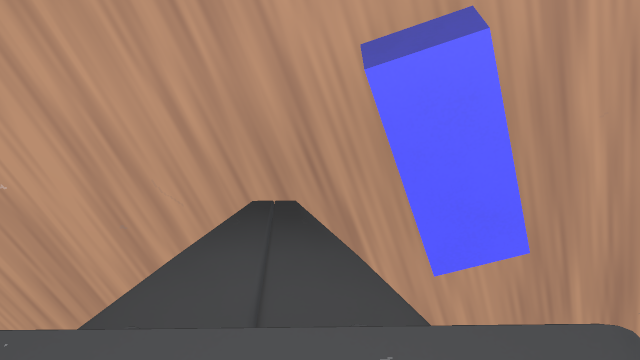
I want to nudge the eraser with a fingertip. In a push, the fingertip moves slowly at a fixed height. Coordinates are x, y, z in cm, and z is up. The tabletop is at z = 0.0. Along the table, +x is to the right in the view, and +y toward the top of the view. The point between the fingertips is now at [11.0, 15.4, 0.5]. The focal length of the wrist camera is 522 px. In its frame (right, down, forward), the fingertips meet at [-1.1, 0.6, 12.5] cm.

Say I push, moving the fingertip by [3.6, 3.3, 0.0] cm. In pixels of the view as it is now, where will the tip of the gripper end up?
[443, 80]

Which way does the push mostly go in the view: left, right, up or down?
right

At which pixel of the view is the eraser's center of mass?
[451, 156]

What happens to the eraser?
It slides, and turns clockwise by about 40° (seen from above).

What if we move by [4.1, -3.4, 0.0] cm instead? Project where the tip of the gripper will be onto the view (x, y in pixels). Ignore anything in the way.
[429, 302]

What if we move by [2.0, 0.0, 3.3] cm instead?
[369, 316]
